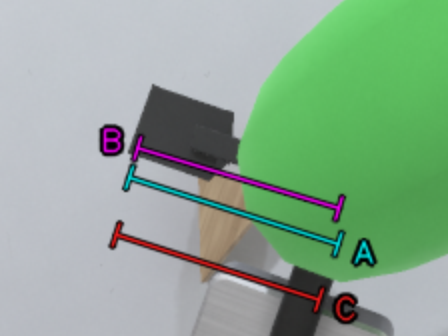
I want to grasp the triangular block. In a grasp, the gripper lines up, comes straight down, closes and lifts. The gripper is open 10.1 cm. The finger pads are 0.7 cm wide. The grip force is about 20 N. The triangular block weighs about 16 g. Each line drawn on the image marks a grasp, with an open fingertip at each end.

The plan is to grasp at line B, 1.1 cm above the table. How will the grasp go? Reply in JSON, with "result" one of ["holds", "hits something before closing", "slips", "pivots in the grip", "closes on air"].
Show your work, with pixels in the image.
Open fingertips: (137, 148) and (338, 208)
Way in: clear.
The fingers overlap it by 1.7 cm from their tips.
Width at the pads: 3.7 cm
Once gripped, the pads press on it head-on.
Weight: about 16 g
Center of mass: (226, 214), 1.7 cm horizontally from the middle of where it's gripped
The pads can hold that.
Answer: {"result": "holds"}
